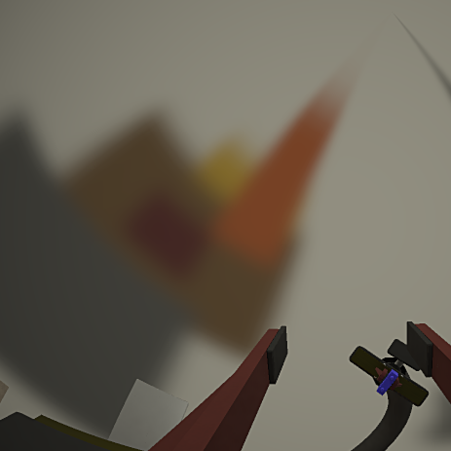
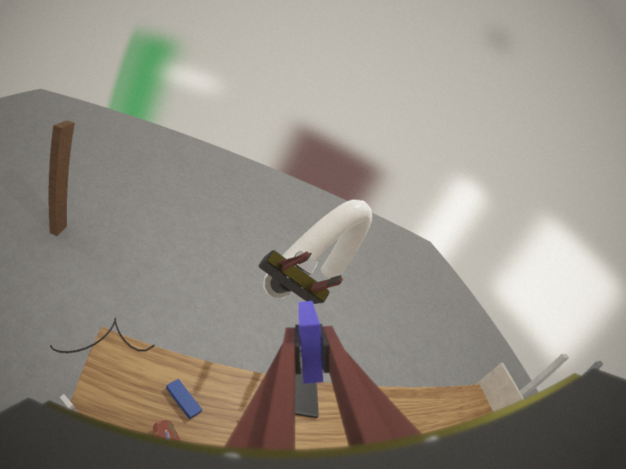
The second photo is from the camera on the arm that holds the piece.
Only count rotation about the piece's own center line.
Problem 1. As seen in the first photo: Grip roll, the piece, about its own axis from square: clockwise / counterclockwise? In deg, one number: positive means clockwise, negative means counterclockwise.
2.3
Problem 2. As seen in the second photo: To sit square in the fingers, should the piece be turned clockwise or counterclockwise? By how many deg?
clockwise, 2.3 degrees
